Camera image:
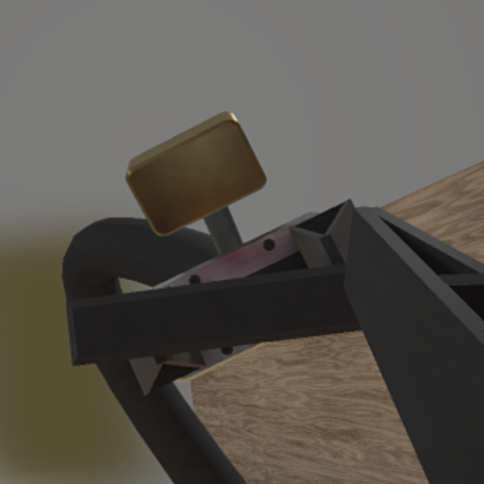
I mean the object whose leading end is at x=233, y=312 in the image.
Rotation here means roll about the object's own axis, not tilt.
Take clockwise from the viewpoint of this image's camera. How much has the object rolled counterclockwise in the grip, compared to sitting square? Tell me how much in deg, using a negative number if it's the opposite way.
-18
